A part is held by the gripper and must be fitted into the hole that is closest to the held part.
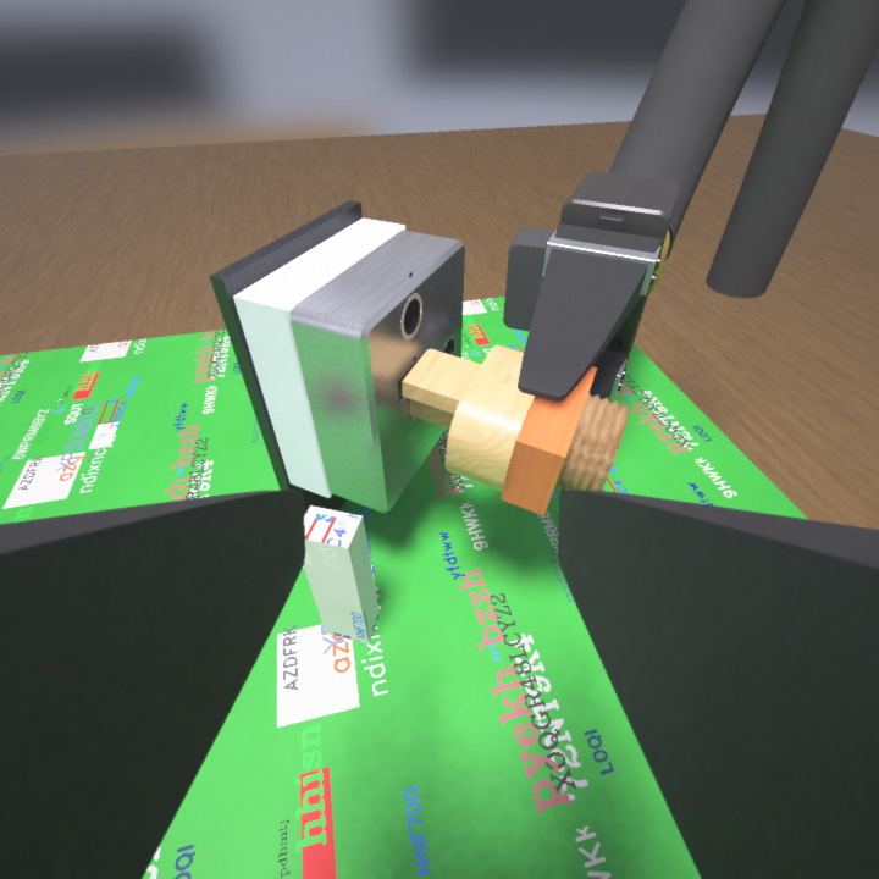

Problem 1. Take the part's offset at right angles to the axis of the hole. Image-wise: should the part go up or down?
Down
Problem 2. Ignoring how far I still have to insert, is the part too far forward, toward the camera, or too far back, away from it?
It's too far forward.
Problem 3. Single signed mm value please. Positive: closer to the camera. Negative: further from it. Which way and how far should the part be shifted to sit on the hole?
-5
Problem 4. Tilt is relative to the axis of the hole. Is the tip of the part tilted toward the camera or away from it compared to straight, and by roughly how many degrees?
Toward the camera, 4°
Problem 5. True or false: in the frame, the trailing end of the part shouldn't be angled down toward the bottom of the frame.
True
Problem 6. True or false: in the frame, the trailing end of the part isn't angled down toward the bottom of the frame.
False
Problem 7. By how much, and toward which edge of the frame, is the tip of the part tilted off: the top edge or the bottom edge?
3° toward the top edge
